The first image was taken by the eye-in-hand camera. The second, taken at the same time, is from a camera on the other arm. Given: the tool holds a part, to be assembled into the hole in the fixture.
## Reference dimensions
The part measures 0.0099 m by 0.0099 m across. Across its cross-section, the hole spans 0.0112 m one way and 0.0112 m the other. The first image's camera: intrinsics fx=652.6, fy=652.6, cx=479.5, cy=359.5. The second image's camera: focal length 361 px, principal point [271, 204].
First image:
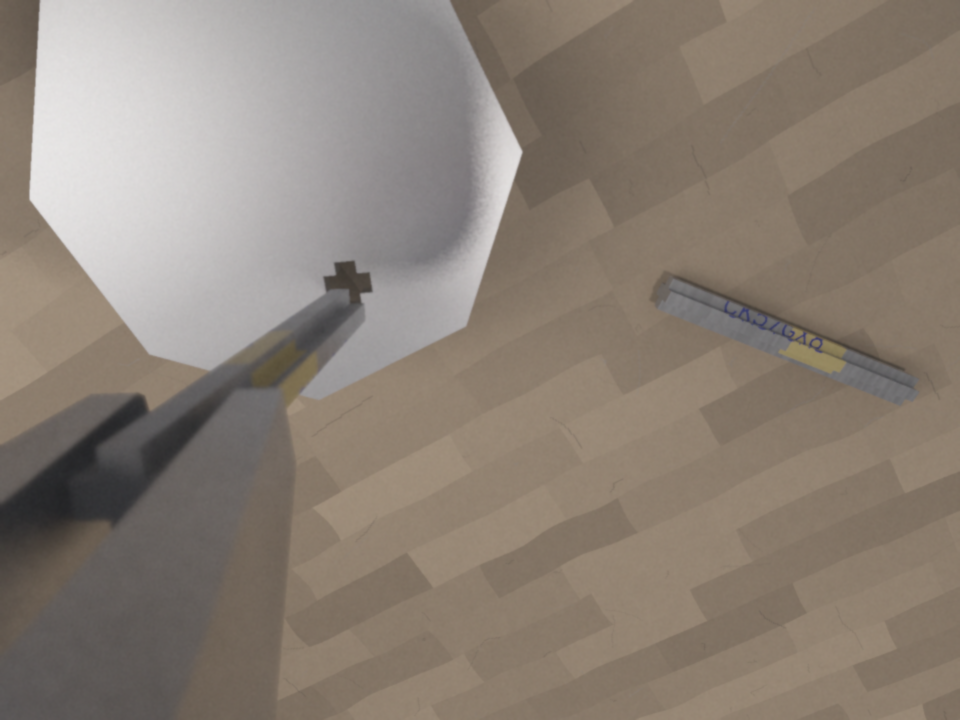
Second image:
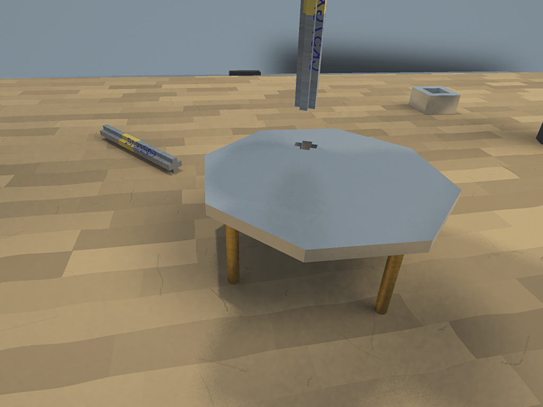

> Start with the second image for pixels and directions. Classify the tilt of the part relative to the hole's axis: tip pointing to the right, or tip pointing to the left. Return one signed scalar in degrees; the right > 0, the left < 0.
0

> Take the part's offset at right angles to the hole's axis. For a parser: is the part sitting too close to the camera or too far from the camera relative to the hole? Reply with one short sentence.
It is too far from the camera.

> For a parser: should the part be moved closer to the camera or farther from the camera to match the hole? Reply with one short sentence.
It should be moved closer to the camera.

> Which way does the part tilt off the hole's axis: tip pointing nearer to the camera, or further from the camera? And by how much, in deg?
Further, 7°

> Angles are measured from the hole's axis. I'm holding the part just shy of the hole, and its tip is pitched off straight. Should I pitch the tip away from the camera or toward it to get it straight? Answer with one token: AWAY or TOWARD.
TOWARD
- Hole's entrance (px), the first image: [348, 284]
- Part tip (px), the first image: [341, 312]
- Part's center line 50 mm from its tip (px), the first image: [263, 380]
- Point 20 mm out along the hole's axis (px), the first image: [331, 309]
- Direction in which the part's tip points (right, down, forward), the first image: [0.01, -0.26, 0.97]
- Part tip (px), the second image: [305, 106]
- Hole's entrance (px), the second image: [305, 145]
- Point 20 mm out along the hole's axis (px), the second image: [309, 105]
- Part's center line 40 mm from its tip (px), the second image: [312, 13]
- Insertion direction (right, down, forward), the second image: [-0.03, 0.85, 0.53]
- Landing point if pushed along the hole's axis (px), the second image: [302, 144]
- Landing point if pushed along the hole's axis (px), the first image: [357, 287]
